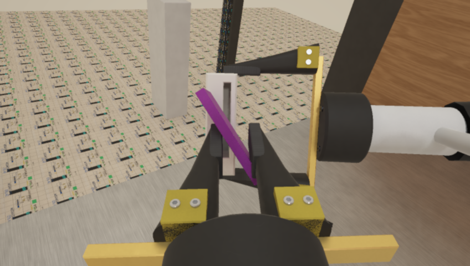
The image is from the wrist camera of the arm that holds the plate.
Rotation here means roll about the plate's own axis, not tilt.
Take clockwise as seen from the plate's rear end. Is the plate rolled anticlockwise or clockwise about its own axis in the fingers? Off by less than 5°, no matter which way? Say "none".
Anticlockwise
